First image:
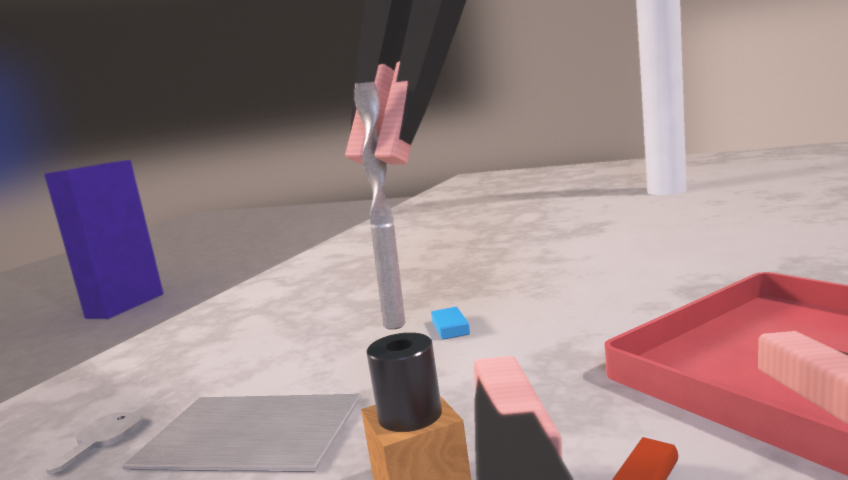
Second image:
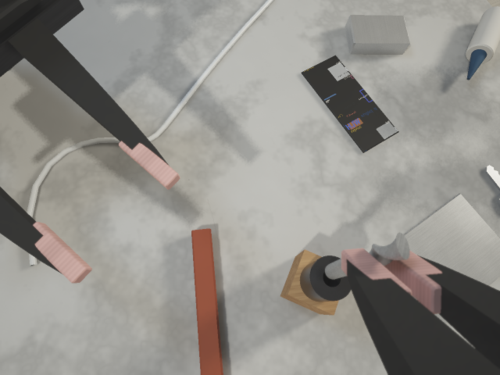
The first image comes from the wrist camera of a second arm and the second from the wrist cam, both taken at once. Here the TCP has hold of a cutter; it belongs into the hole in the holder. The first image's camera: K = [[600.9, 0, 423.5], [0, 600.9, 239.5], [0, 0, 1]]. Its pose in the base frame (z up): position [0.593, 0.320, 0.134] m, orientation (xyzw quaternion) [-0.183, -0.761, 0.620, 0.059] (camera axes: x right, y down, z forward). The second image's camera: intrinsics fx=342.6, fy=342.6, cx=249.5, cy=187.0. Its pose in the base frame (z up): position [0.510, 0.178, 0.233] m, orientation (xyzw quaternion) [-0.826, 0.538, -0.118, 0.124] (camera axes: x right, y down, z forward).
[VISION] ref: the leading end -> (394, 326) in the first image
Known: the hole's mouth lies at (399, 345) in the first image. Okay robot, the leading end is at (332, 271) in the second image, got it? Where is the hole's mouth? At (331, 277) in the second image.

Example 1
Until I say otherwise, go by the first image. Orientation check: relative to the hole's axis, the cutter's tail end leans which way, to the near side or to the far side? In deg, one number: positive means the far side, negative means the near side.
-2

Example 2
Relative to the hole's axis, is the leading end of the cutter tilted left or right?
left

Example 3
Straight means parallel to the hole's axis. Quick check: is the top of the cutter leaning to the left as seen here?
No.

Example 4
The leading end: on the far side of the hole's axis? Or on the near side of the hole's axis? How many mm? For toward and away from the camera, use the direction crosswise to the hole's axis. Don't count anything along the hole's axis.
near side, 3.0 mm
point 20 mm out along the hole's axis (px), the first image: (390, 289)
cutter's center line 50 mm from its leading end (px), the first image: (376, 176)
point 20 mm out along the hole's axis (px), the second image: (344, 274)
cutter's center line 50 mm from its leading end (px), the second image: (367, 258)
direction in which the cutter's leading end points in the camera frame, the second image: [-0.02, 0.32, 0.95]
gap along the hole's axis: 8.2 mm
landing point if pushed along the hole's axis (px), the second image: (327, 273)
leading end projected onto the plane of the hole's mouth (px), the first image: (398, 348)
